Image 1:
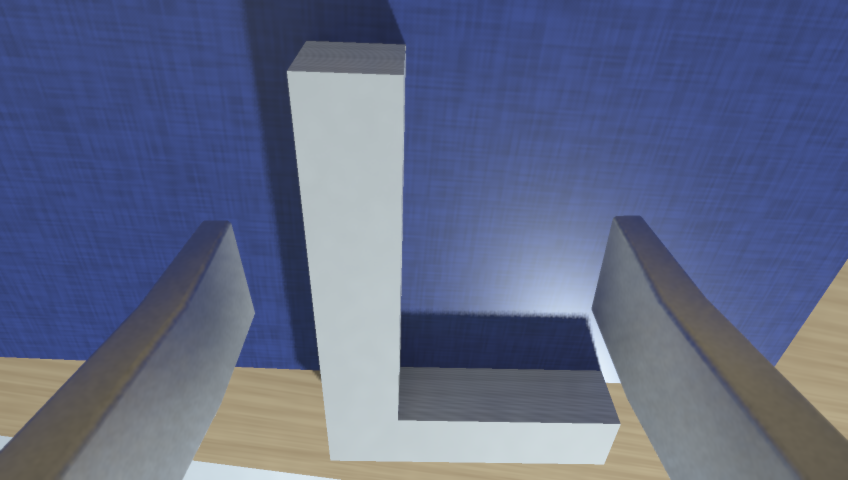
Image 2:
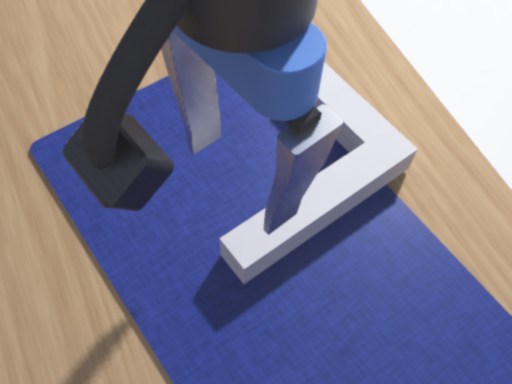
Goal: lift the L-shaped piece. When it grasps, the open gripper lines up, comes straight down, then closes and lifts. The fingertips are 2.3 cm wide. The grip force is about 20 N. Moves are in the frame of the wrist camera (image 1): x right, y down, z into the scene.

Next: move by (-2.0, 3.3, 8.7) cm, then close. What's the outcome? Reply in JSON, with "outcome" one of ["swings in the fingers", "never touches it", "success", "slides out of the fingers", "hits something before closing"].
{"outcome": "success"}

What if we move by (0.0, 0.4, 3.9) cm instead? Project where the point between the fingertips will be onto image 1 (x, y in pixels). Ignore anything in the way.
(423, 275)

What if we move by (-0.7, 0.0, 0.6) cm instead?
(389, 267)

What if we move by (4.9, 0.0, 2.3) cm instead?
(636, 263)

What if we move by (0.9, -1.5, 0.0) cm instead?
(473, 187)

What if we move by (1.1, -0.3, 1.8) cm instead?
(473, 252)

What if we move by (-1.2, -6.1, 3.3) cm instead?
(376, 18)

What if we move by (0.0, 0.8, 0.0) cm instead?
(422, 313)
